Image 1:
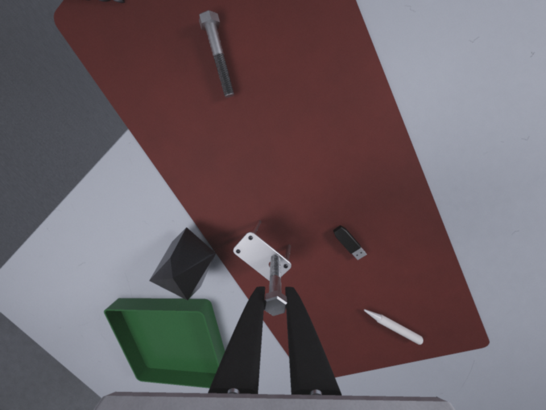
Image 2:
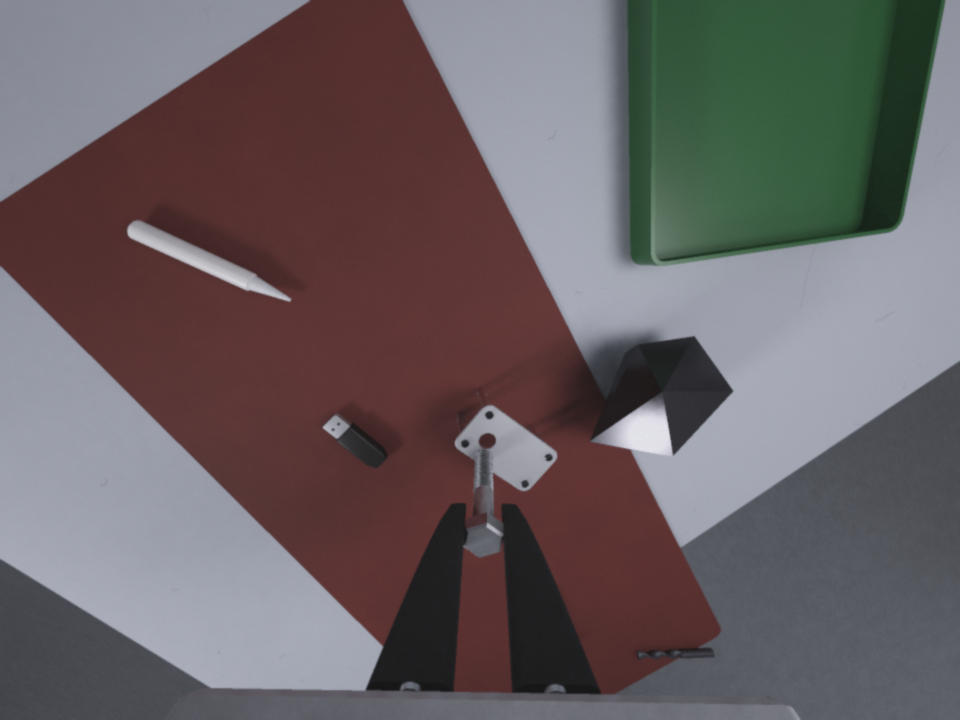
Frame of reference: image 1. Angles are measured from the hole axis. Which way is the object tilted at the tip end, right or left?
Left
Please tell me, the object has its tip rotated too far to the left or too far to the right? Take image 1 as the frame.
Too far to the left.
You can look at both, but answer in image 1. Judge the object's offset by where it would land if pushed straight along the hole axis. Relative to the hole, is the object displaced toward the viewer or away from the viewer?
Toward the viewer
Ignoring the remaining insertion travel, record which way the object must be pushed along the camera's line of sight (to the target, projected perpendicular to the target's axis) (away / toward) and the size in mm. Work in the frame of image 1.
Away, 9.0 mm
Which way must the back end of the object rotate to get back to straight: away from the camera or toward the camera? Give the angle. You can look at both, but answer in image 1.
Away from the camera, 3.3°
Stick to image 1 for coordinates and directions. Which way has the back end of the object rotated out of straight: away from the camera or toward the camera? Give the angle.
Toward the camera, 3.3°
